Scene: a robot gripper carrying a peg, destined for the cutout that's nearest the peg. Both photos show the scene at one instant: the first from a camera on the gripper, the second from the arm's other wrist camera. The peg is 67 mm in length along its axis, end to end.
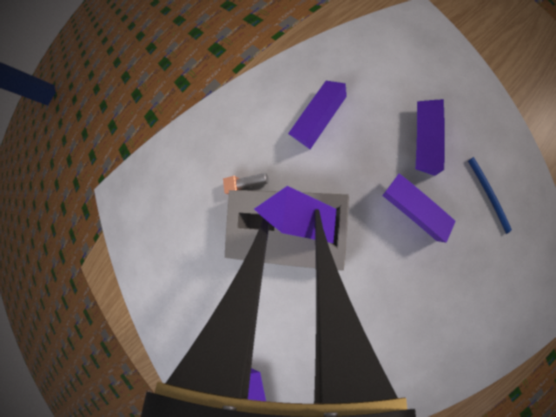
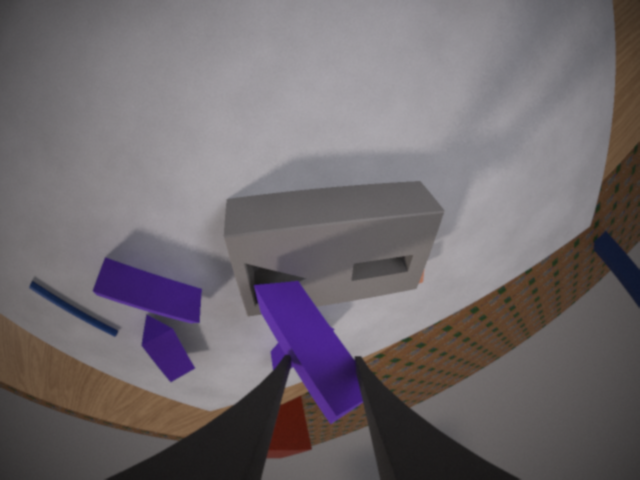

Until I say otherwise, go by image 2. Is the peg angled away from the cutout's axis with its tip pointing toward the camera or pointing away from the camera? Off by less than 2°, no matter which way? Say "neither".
Toward

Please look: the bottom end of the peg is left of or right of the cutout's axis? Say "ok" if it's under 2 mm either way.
ok

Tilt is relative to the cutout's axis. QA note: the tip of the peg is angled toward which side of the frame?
Left
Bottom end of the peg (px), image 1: (325, 225)
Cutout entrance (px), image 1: (326, 226)
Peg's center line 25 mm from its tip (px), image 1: (310, 220)
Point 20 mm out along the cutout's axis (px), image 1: (324, 226)
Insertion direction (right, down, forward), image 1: [0.25, 0.06, 0.97]
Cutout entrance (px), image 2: (269, 284)
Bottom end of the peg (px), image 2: (271, 293)
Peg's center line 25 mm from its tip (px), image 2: (296, 333)
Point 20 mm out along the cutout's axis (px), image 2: (273, 317)
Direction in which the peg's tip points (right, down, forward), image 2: [-0.54, -0.66, 0.52]
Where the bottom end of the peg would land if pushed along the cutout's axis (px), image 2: (270, 284)
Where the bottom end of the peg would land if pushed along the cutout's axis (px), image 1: (326, 225)
